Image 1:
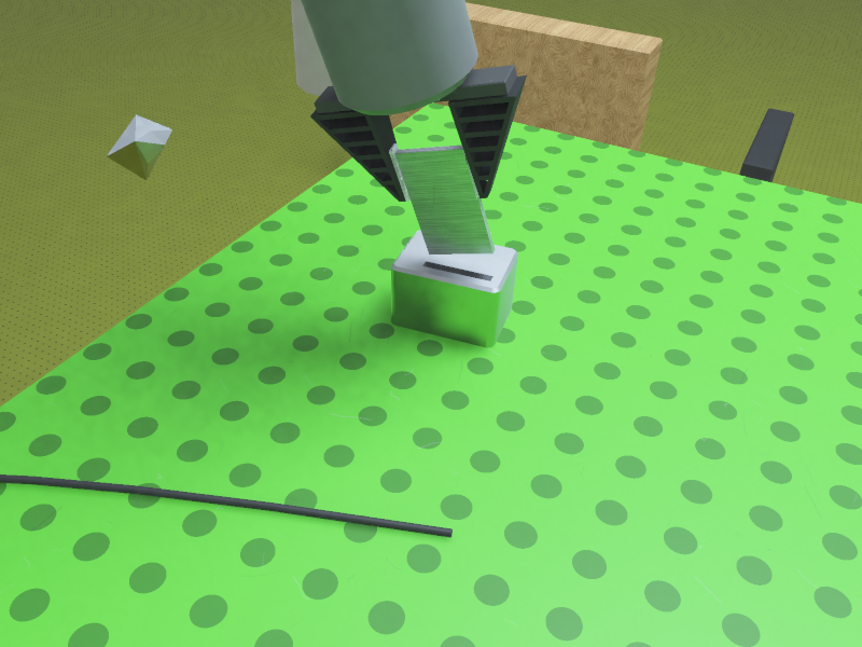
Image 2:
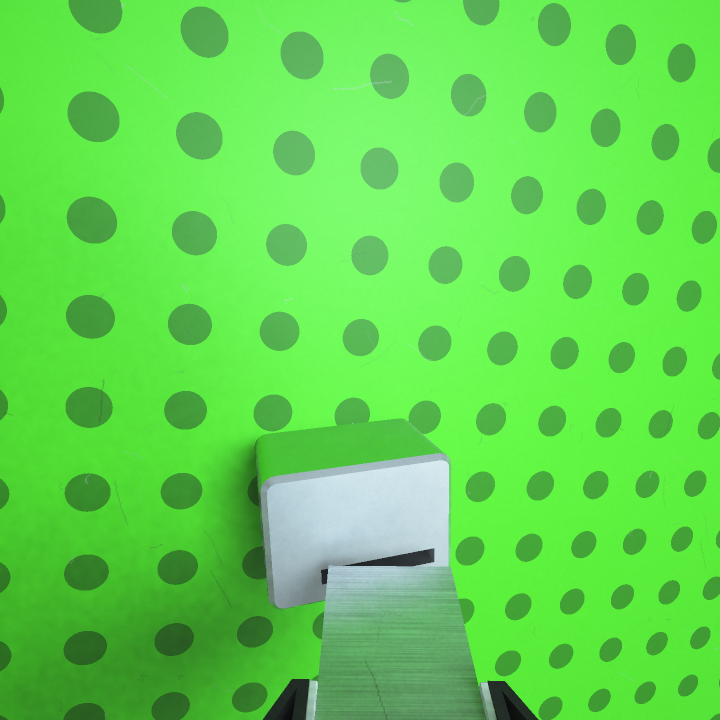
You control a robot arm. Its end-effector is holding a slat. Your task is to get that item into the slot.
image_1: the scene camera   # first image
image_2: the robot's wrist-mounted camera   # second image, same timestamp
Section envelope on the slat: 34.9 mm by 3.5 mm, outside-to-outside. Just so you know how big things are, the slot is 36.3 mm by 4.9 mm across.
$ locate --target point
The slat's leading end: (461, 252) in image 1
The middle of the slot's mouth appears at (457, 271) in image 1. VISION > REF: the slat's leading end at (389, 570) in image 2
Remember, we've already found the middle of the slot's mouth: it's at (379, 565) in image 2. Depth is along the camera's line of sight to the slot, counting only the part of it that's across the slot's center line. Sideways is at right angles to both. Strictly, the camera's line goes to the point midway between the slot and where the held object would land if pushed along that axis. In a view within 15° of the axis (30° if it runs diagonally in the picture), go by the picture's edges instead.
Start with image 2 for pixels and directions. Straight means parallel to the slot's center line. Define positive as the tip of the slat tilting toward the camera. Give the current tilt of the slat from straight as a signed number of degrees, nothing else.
2

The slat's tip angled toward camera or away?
toward

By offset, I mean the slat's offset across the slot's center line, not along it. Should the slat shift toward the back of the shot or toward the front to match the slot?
Toward the back

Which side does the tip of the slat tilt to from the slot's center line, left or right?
Right

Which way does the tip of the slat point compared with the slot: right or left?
Right
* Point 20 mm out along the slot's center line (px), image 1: (459, 237)
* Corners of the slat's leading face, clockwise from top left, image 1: (431, 250), (495, 249), (493, 254), (429, 254)
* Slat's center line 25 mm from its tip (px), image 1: (449, 211)
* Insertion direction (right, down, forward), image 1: [-0.04, 0.79, 0.61]
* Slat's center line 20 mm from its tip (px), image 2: (393, 632)
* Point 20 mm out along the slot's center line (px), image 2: (402, 611)
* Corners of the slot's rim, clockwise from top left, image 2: (321, 569), (434, 548), (434, 562), (321, 584)
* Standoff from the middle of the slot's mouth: 9 mm
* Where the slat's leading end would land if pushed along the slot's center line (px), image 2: (380, 552)
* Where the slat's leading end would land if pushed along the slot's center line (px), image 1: (460, 266)
